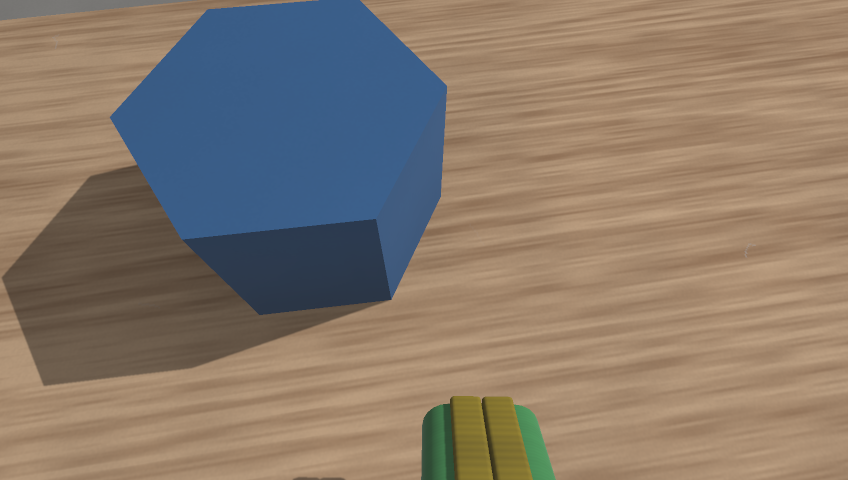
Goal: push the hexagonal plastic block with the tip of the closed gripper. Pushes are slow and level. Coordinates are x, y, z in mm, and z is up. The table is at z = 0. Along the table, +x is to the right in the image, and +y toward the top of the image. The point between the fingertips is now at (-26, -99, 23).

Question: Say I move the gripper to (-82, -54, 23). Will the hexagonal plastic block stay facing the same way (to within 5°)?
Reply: No

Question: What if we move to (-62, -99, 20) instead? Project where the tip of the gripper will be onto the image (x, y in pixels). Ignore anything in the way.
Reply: (293, 451)
